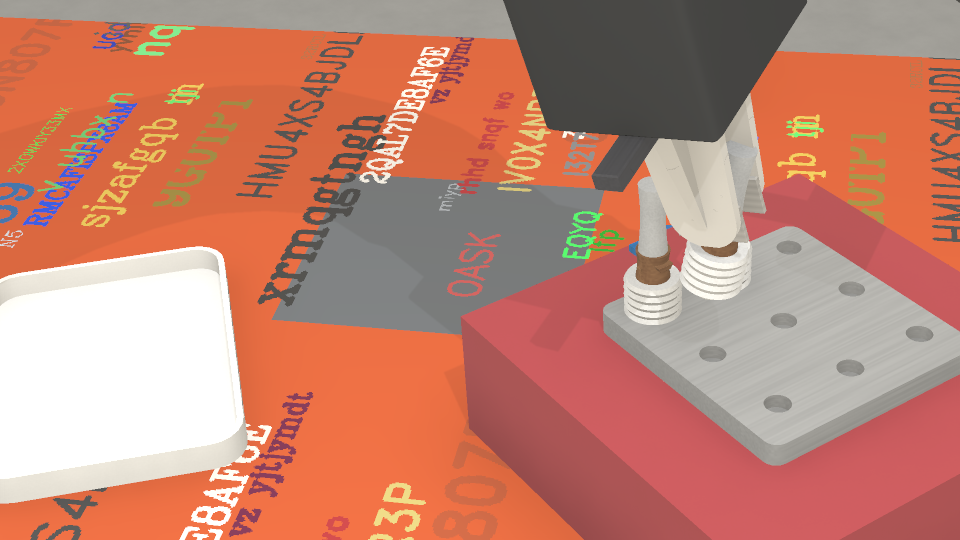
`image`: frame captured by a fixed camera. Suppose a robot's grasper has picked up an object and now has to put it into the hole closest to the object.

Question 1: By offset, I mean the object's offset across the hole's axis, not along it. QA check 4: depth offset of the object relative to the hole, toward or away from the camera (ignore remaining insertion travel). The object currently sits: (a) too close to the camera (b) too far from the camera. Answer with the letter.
a

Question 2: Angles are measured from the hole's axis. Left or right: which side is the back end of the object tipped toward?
Right

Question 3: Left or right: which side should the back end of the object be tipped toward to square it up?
Left

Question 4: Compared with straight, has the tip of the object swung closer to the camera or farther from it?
farther

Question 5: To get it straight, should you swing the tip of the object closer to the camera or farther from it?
closer

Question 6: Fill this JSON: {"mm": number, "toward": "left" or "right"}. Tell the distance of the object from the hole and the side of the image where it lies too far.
{"mm": 2.1, "toward": "left"}
